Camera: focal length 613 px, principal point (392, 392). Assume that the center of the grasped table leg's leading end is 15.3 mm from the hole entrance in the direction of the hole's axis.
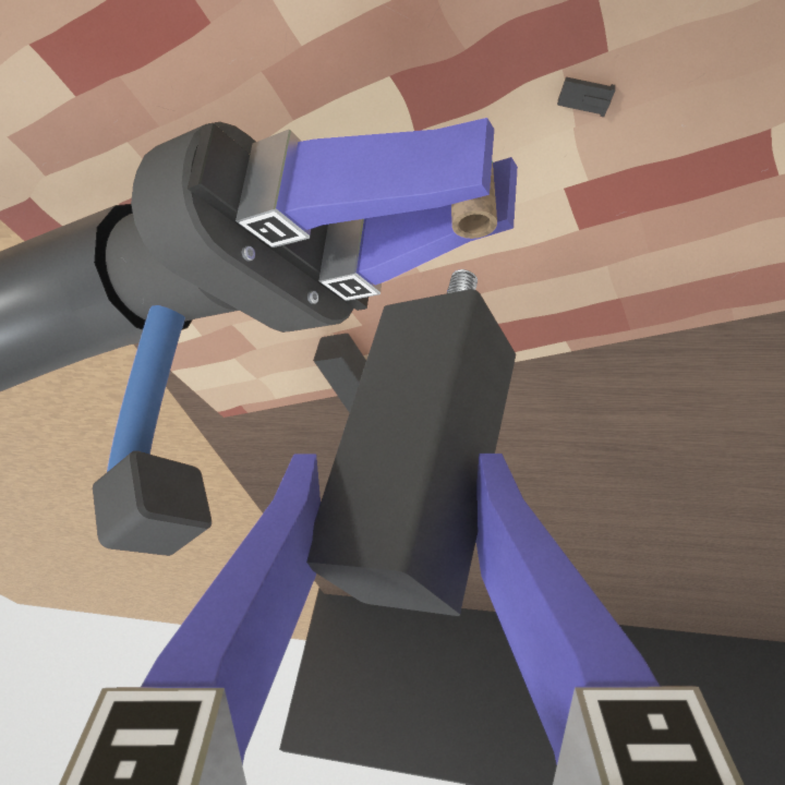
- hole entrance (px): (474, 225)
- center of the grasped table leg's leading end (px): (464, 278)
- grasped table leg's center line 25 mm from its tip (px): (446, 346)
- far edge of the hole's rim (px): (474, 234)
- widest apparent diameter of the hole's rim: 32 px
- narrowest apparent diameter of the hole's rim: 19 px
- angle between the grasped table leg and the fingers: 31°
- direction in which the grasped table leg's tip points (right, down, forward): [0.26, -0.82, 0.51]
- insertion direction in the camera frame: [0.00, -0.93, 0.36]
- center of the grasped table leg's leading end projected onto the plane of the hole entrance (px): (462, 234)
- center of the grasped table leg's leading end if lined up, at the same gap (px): (477, 270)
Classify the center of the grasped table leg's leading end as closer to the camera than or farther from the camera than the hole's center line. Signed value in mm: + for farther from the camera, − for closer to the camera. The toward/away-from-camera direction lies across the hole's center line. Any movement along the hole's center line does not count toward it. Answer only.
+4
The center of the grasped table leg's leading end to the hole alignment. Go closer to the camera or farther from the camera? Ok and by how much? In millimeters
4 mm closer
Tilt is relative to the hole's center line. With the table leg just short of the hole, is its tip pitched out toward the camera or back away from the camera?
Back away from the camera
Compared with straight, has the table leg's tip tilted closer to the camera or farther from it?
Farther from the camera.
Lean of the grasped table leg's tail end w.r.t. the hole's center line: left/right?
left
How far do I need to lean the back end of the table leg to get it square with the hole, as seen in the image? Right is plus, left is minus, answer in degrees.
13°
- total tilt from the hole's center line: 18°
